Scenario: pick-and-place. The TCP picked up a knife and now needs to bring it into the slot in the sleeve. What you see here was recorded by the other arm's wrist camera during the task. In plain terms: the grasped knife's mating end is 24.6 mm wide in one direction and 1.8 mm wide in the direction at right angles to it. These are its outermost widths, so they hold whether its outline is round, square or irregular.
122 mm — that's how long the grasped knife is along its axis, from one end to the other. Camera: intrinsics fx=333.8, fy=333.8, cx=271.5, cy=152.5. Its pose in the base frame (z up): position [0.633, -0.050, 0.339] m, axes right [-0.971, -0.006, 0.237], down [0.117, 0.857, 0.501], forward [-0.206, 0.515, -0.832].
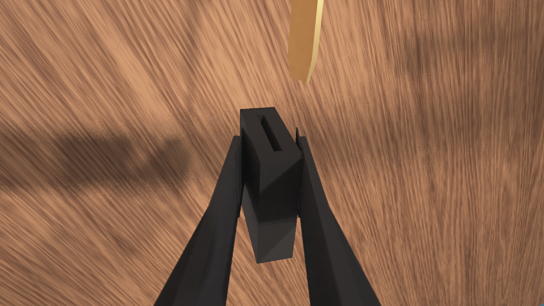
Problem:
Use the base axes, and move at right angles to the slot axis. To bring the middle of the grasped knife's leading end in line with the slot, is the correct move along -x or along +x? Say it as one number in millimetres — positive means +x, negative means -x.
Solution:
15
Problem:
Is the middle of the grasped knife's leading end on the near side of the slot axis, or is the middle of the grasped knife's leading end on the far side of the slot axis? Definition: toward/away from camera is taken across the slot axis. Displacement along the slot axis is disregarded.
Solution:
far side
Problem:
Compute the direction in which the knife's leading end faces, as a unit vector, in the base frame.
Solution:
[0.11, 0.97, 0.19]
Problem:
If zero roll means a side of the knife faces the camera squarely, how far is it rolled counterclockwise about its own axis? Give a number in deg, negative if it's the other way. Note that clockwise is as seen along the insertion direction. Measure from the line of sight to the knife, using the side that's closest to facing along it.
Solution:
21
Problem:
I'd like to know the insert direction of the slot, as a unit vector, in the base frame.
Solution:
[0.03, 1.00, -0.05]
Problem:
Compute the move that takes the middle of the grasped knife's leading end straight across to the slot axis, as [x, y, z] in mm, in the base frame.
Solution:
[14.7, 0.3, 15.9]
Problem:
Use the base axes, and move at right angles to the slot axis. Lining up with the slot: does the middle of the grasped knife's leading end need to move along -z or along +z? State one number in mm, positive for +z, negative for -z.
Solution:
16
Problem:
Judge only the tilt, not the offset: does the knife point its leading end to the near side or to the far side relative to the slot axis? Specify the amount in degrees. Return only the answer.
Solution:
15° to the near side
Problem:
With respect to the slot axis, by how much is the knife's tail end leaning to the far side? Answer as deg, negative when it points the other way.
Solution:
15
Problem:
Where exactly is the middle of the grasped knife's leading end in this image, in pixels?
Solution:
[298, 79]
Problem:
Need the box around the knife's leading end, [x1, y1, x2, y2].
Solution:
[290, 77, 308, 82]
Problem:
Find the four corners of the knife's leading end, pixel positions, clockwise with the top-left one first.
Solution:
[290, 77], [292, 77], [308, 82], [306, 82]
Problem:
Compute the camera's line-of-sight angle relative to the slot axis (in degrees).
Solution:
61
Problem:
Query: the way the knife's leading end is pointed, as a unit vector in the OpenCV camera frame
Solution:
[-0.07, 0.95, 0.32]
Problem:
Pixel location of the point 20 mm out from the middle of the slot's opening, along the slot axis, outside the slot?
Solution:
[271, 74]
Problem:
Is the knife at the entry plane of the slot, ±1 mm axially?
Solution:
no
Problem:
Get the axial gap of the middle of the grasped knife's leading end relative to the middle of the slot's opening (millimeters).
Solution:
12
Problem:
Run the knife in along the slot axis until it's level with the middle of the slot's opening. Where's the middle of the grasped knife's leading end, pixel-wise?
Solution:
[296, 108]
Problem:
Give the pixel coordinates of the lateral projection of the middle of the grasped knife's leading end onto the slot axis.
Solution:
[270, 99]
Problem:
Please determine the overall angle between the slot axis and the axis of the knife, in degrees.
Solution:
15
